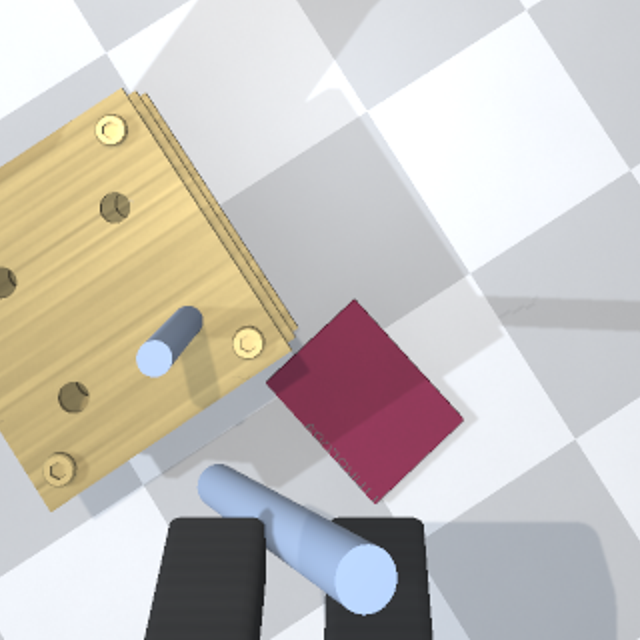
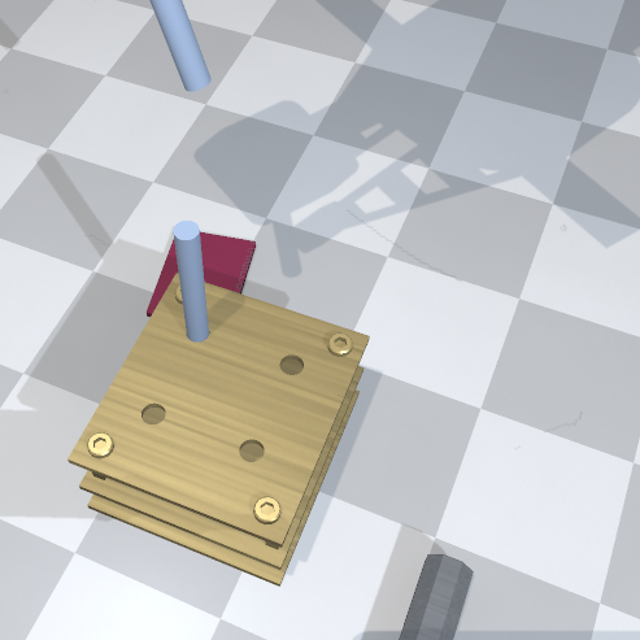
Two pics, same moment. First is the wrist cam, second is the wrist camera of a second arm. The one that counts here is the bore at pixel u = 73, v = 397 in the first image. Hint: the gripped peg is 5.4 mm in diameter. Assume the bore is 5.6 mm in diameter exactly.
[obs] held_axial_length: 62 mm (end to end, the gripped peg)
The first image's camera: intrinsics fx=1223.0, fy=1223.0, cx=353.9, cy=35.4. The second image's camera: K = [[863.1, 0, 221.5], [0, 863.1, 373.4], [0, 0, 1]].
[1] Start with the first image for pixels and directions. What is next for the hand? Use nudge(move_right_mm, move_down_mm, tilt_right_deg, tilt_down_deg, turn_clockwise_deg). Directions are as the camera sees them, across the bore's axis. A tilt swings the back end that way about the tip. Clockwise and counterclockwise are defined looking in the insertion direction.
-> nudge(-32.2, 1.3, -17, 8, 0)
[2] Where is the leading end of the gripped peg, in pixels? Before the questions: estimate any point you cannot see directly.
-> [217, 485]
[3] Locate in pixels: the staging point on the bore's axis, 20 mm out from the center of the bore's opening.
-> [45, 424]
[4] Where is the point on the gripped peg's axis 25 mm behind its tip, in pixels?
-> [262, 513]
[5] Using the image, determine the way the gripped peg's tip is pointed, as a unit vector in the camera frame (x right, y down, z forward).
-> [-0.30, 0.22, 0.93]
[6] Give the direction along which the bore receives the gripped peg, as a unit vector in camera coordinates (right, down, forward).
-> [0.00, 0.08, 1.00]
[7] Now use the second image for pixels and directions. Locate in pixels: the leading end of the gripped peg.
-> [197, 83]
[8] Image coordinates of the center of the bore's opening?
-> [291, 364]
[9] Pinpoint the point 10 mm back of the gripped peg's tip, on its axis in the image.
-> [179, 35]
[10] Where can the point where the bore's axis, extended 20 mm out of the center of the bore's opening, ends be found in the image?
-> [294, 314]
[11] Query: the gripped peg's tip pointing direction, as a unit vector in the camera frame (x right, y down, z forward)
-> [0.32, 0.64, 0.70]
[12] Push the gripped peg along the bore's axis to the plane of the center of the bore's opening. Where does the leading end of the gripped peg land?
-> [213, 277]
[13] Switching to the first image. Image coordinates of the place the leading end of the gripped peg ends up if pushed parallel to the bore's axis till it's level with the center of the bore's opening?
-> [255, 389]
